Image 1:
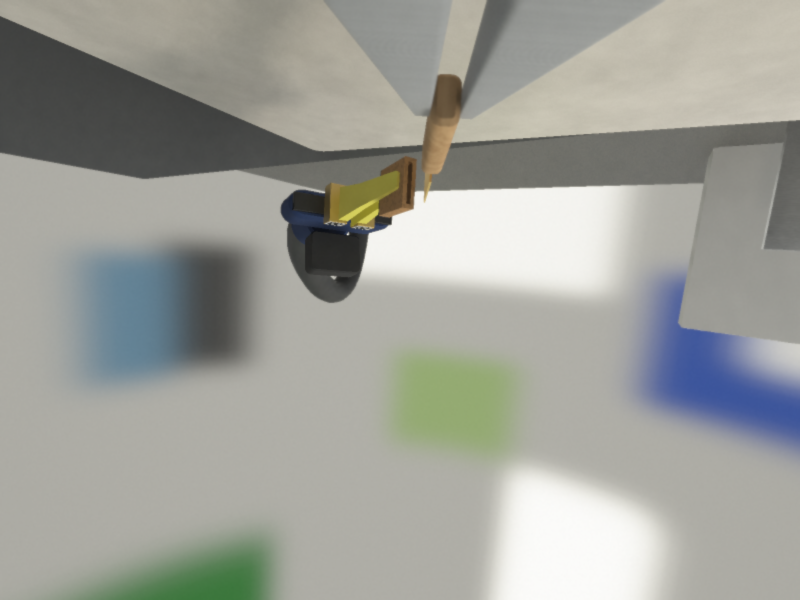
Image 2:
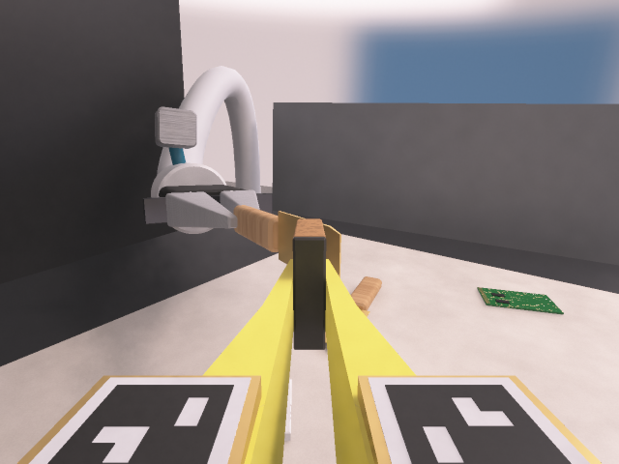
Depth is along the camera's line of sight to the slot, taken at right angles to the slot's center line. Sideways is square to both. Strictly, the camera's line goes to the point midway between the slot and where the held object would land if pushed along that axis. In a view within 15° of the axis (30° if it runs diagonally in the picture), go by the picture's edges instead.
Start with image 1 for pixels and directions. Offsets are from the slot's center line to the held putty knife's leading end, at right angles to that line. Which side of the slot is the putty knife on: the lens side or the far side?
the far side

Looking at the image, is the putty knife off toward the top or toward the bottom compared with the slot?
It's off toward the bottom of the image.

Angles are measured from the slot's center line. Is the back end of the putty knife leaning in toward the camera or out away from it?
toward

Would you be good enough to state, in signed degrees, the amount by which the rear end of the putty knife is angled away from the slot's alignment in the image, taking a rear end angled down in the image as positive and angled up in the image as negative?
-13°

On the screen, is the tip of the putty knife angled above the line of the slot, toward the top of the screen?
No

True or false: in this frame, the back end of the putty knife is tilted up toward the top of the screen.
True
